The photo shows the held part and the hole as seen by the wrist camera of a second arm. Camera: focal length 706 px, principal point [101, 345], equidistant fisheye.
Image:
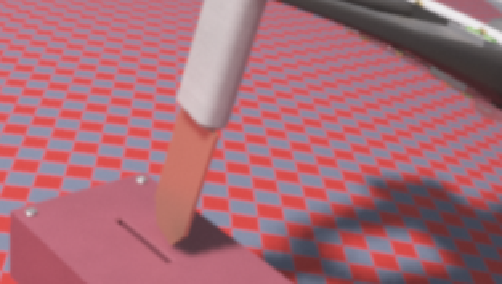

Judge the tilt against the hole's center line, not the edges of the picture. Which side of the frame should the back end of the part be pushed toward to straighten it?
Left
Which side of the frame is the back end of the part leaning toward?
Right
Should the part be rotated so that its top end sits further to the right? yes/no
no
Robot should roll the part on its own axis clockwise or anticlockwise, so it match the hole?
anticlockwise
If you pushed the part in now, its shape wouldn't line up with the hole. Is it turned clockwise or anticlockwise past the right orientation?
It's turned clockwise past it.
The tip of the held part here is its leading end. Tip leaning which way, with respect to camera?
Toward the camera.
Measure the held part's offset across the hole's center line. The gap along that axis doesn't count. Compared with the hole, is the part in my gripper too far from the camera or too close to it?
It's too far from the camera.
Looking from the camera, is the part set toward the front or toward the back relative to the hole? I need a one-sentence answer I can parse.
It is set toward the back.
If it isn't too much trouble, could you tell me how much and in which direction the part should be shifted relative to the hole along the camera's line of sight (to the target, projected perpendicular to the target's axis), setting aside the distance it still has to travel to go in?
3.7 mm toward the camera
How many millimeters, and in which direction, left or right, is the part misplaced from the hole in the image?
6.8 mm, right
